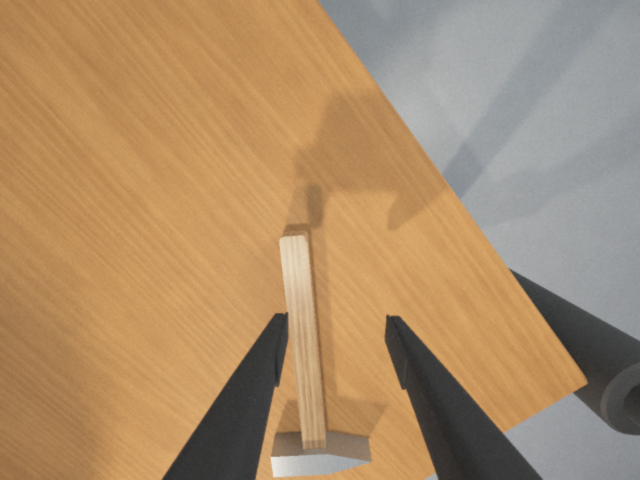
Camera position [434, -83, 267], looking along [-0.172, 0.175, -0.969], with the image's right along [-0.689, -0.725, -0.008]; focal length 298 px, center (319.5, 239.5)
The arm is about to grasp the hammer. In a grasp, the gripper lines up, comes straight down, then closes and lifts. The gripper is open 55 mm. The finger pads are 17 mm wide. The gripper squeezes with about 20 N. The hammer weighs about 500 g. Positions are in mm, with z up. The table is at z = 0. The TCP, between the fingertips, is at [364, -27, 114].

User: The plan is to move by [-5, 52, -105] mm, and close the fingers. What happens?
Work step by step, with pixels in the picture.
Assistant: Open fingertips: [265, 304] and [324, 306]
Their height above the table: 9 mm
Way in: clear.
The fingers overlap it by 11 mm from their tips.
Width at the pads: 25 mm
Once gripped, the pads press on it about 5° from head-on.
Weight: about 500 g
Center of mass: [311, 440], 155 mm horizontally from the middle of where it's gripped
That's more twist than the pads can resist.
Answer: It swings in the fingers, since they grip too far from its center of mass.
